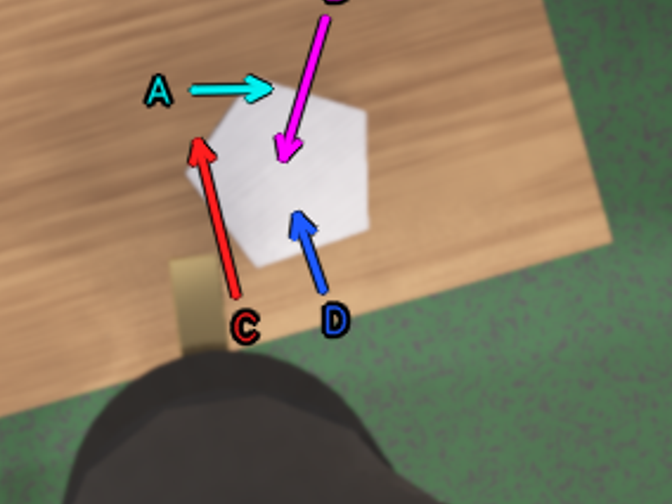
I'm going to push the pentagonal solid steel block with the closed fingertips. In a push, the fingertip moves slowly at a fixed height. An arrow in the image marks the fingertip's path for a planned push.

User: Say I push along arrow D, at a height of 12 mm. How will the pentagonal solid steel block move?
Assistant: It slides along with almost no turn.
